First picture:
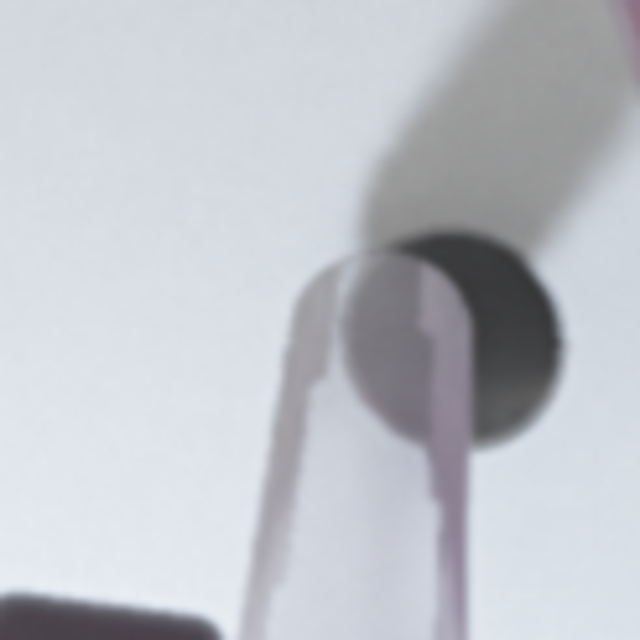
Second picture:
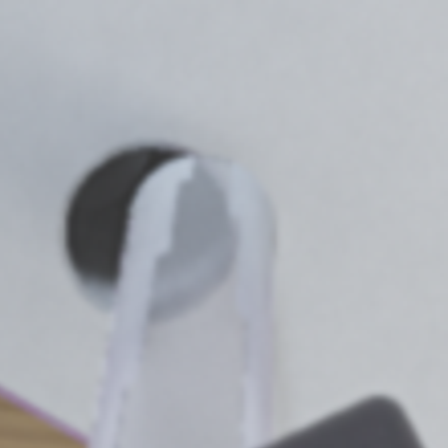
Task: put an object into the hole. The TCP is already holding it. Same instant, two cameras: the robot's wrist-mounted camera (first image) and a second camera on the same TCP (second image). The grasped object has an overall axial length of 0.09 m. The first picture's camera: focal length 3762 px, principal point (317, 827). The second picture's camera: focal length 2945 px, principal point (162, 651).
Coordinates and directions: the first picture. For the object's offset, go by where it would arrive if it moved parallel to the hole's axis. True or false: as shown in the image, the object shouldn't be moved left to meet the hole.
True
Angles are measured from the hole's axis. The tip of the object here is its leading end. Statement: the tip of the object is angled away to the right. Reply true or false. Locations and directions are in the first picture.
false
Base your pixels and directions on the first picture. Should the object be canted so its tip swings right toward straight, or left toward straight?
Right
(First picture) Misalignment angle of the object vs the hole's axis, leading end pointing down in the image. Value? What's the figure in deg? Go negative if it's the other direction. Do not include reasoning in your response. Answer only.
-1.3
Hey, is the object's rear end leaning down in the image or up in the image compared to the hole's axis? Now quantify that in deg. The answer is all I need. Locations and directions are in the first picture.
down, 1.3°
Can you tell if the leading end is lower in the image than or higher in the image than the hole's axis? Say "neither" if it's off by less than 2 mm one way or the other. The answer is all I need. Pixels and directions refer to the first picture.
neither
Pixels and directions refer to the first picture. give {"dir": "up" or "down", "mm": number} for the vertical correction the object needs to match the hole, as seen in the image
{"dir": "down", "mm": 1}
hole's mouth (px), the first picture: (453, 341)
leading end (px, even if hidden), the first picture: (379, 336)
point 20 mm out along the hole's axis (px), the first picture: (363, 454)
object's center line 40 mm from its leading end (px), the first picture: (355, 620)
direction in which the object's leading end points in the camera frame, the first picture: [0.04, -0.41, 0.91]
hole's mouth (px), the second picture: (149, 232)
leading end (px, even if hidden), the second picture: (203, 224)
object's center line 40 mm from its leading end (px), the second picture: (182, 437)
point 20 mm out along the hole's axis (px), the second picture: (194, 294)
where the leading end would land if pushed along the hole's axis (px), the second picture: (196, 215)
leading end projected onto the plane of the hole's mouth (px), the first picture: (393, 320)
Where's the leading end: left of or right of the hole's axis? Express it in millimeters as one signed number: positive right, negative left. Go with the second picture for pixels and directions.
3
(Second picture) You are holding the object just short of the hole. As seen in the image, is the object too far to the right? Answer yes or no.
Yes
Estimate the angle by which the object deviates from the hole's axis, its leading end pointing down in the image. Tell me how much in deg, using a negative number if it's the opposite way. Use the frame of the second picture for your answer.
-5.7
